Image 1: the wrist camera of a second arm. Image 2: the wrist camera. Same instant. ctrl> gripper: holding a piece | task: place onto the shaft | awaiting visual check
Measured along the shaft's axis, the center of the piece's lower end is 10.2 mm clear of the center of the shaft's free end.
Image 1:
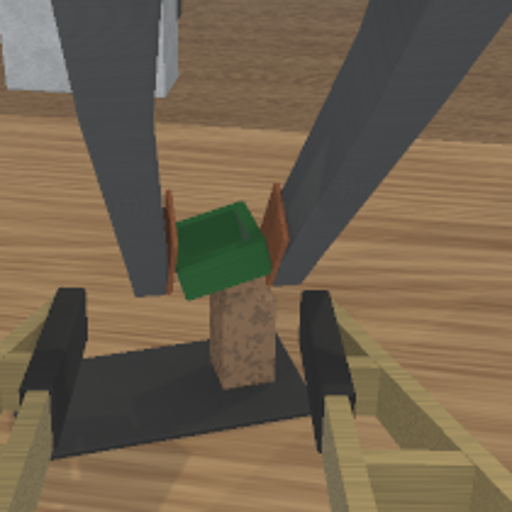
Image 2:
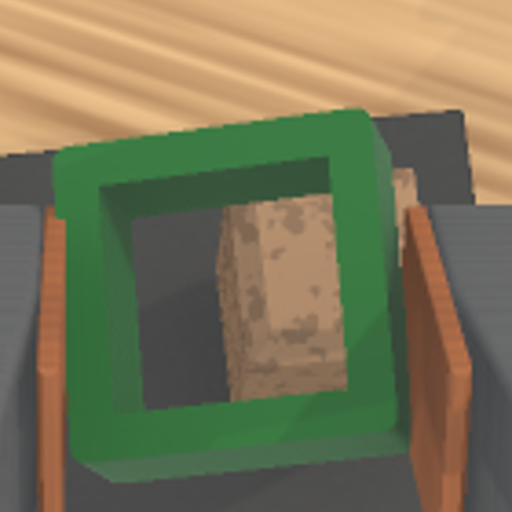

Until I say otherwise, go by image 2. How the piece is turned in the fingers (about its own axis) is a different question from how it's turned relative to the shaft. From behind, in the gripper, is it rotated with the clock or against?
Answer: against
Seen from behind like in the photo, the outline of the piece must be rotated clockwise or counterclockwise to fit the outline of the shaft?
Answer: counterclockwise
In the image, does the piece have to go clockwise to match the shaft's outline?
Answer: No.
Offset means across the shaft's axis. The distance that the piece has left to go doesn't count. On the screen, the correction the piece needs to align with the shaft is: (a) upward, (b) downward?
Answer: (a) upward
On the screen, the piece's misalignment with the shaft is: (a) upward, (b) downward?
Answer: (b) downward
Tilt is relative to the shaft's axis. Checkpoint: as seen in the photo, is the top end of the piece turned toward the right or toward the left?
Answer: left
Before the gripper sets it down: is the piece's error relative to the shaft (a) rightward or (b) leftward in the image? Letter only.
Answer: b
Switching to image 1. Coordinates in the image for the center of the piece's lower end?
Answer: (220, 265)
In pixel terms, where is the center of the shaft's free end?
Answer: (242, 282)
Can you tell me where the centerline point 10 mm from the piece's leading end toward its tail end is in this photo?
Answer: (211, 234)
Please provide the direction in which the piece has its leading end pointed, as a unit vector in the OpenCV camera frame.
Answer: [0.24, 0.82, 0.51]
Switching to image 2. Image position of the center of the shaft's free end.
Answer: (333, 261)
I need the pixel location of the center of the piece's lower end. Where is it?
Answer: (248, 314)
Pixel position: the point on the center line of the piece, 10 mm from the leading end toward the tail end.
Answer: (221, 286)
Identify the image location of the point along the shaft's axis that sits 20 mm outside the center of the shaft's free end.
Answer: (353, 196)
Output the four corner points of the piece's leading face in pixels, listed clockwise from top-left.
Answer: (86, 182), (390, 142), (418, 452), (106, 485)
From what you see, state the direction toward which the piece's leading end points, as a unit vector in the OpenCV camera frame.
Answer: [0.24, 0.20, 0.95]
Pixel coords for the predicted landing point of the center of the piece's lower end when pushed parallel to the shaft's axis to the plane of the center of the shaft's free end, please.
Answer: (242, 342)
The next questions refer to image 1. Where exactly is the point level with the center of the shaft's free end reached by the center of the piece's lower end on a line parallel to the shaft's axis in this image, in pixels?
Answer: (220, 297)
